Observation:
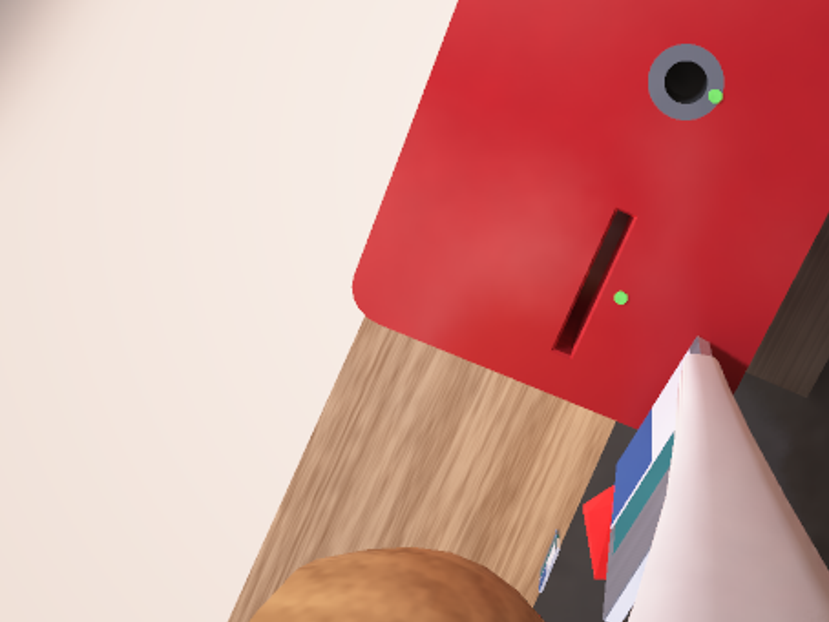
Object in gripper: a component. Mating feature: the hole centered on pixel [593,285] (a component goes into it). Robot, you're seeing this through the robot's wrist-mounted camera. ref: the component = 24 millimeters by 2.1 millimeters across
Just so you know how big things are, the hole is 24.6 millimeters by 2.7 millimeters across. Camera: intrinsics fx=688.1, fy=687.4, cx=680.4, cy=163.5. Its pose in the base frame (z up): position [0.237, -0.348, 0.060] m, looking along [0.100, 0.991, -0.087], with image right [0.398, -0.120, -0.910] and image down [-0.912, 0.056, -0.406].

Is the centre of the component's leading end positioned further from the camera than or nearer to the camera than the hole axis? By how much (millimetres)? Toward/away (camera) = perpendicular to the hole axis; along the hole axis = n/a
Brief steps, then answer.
Leading end at (662, 403), hole at (593, 285)
Gap along the axis ≈ 1.5 mm
Pushed straight in, it lands at (662, 398)
Its miss has a component of 100.8 px further from the camera
Scale that way ≈ 6.0 px/mm
Offset = 100.8 / 6.0 = 16.8 mm
So: Further, 16.8 mm
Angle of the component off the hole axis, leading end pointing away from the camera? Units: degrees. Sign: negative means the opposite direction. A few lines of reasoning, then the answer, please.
Leading end at (662, 403)
20 mm back along its center line: (665, 475)
If it were straight, that would be at (658, 490)
The difference has a component of 15.0 px nearer to the camera
At about 7.01 px/mm, that's 15.0 / 7.01 = 2.1 mm
Its rear end leans asin(2.1 / 20) = 6° that way, so its leading end points further from the camera
So: +6
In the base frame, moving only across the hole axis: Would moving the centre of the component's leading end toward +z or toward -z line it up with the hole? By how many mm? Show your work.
Move to the right ≈ -13.3 mm, along [0.25, -0.08, -0.96]
Move further from the camera ≈ -16.8 mm, along [-0.92, 0.28, -0.26]
z: -13.3 × -0.96 + -16.8 × -0.26 = 17.1 mm
So: +z, 17.1 mm
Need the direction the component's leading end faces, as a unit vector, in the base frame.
[0.18, 0.98, 0.00]
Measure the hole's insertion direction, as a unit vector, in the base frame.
[0.29, 0.96, 0.00]
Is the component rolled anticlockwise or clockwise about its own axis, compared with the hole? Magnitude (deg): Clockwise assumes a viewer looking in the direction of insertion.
Clockwise, 7 degrees
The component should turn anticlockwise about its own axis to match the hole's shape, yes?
Yes
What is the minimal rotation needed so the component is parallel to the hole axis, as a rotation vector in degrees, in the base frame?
[0, 0, -6]
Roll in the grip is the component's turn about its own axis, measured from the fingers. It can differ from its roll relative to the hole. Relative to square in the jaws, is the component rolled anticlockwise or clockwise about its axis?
Clockwise
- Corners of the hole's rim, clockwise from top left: (617, 210), (634, 217), (570, 356), (554, 350)
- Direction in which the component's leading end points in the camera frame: [-0.04, -0.11, 0.99]
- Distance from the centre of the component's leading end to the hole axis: 21.4 mm
